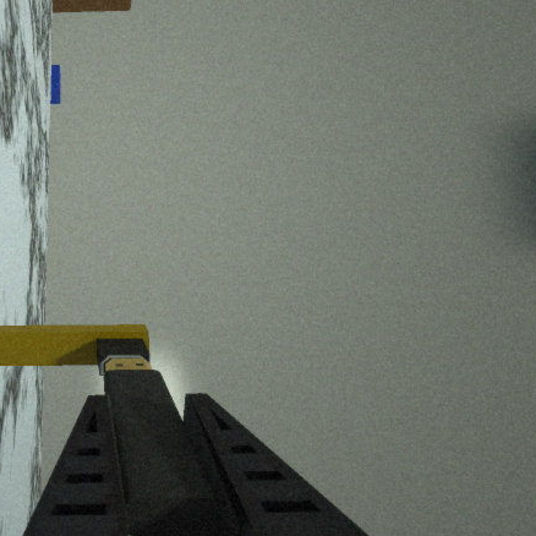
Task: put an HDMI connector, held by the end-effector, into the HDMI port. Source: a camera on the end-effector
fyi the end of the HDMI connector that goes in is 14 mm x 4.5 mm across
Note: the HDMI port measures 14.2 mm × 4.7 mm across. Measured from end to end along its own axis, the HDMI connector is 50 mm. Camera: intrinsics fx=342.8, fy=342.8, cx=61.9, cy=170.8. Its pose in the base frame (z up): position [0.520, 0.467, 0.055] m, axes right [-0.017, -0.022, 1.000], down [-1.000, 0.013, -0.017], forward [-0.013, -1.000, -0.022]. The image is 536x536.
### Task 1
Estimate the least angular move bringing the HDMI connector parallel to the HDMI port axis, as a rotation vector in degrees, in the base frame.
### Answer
[1, 0, 0]

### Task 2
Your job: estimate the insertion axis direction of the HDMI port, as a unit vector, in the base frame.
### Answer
[-0.06, -1.00, 0.00]

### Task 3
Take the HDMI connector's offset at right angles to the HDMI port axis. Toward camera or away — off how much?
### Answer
3.3 mm toward the camera.

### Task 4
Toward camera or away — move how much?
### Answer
3.3 mm away from the camera.

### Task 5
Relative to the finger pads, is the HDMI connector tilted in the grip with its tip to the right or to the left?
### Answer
right

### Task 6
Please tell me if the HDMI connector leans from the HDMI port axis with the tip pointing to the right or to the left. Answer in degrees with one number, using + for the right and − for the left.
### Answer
1

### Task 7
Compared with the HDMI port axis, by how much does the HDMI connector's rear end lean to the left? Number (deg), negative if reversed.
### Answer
1

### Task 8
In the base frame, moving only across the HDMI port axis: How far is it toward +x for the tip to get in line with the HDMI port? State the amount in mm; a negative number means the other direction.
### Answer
-3.4
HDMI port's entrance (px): (124, 365)
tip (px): (127, 365)
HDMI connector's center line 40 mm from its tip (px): (158, 470)
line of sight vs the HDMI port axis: 28°
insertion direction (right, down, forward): [0.02, 0.05, 1.00]

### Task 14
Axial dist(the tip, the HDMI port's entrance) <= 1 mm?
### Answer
no
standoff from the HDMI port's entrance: 6.9 mm
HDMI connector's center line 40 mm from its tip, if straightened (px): (161, 471)
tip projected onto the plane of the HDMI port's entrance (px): (124, 354)
